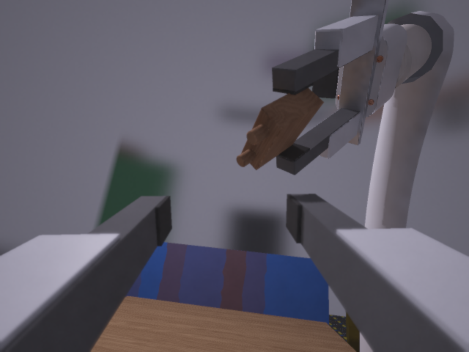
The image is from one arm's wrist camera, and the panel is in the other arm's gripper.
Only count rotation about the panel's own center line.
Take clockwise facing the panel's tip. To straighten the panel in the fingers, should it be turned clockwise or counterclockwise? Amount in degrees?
Counterclockwise, 32°

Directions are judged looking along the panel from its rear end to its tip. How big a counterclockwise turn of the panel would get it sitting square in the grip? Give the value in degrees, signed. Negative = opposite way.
-32
